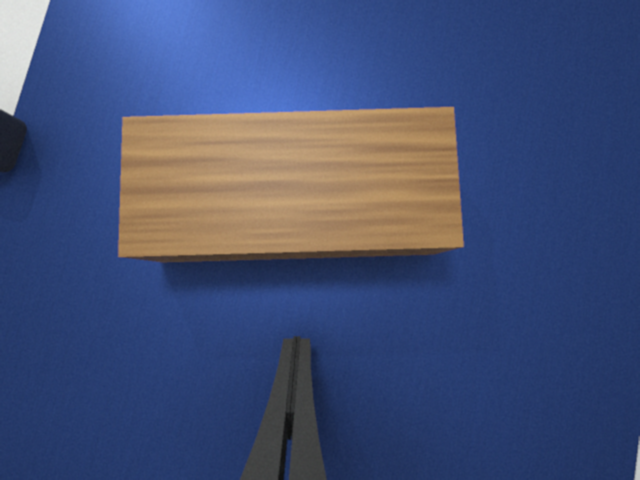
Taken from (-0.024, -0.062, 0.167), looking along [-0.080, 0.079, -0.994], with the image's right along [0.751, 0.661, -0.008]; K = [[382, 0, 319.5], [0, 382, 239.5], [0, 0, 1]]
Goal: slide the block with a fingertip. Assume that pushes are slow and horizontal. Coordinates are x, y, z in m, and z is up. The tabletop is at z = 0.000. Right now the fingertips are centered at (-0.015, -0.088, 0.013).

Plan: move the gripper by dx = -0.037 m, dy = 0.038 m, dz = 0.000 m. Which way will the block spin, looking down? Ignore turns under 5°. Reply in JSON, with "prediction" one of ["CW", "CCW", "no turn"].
{"prediction": "no turn"}

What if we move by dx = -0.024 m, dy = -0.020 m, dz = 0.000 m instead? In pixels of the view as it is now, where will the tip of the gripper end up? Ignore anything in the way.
(218, 347)
